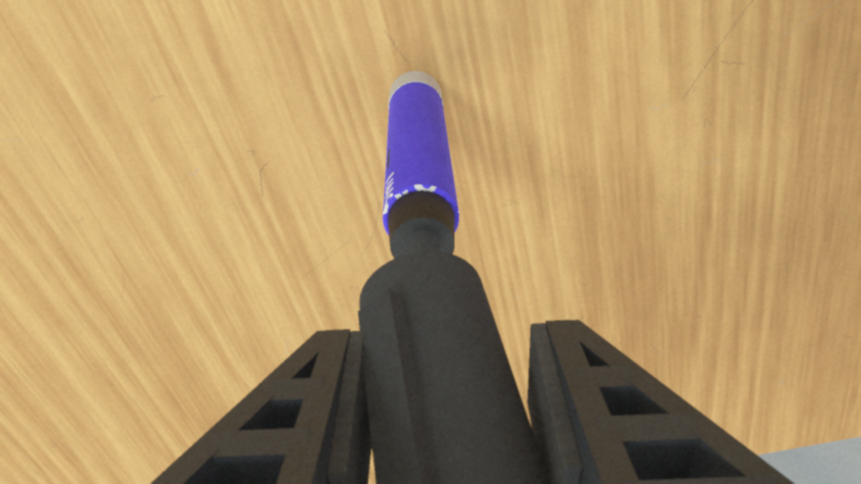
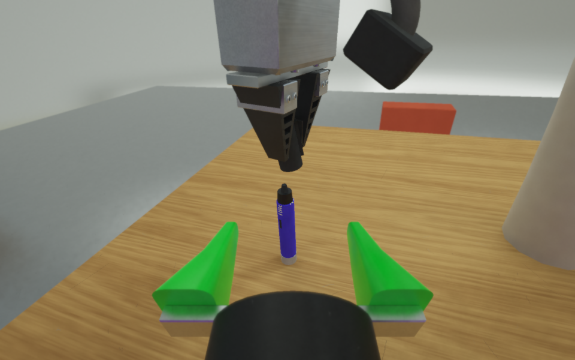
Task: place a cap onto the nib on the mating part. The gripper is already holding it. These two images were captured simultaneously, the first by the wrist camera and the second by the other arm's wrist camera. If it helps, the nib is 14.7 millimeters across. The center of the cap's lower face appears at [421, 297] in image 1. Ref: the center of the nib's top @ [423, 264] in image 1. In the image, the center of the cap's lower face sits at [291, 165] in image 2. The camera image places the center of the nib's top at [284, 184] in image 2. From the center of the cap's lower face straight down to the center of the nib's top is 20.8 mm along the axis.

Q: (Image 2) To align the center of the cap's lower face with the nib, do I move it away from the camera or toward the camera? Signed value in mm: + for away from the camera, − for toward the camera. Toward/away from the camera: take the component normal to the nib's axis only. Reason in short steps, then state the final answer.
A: Image 2: leading end at [291, 165], nib at [284, 184]
Image 1: leading end at [421, 297], nib at [423, 264]
Let g be the gap along the axis, d the offset away from image 2's camera, and s the offset to the right in image 2
s ≈ 7.3 mm
In image 2 it looks 15.6 mm out along the axis: 0.85 g + 0.53 d - 0.01 s = 15.6
In image 1 it looks -0.5 mm across the axis (right is positive): -0.85 d - 0.52 s = -0.5
Solving: g = 20.9 mm, d = -3.9 mm
Answer: 3.9
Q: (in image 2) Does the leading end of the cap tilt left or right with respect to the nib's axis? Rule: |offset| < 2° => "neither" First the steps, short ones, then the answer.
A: Leading end at [291, 165]
10 mm back along its center line: [288, 155]
If it were straight, that would be at [290, 155]
The difference has a component of 2.0 px left
At about 1.2 px/mm, that's 2.0 / 1.2 = 1.7 mm
Its rear end leans asin(1.7 / 10) = 10° that way, so its leading end points right
Answer: right
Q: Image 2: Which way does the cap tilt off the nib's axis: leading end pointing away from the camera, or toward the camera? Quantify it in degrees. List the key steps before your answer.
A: Leading end at [291, 165]
10 mm back along its center line: [288, 155]
If it were straight, that would be at [290, 155]
The difference has a component of 0.2 px toward the camera
At about 0.52 px/mm, that's 0.2 / 0.52 = 0.4 mm
Its rear end leans asin(0.4 / 10) = 2° that way, so its leading end points away from the camera
Answer: 2° away
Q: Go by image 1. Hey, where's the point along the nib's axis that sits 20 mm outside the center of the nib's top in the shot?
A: [426, 333]
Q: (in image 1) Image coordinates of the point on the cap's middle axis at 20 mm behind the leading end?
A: [444, 401]
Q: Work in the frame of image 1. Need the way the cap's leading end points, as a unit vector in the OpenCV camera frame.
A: [-0.17, -0.63, 0.76]
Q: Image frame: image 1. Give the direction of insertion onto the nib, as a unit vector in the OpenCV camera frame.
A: [-0.04, -0.54, 0.84]
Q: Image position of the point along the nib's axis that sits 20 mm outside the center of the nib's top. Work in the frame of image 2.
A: [282, 165]
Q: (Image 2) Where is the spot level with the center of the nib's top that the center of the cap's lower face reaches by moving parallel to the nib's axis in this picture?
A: [292, 186]
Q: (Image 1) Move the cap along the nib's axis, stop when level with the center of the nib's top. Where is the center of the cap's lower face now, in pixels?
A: [418, 229]
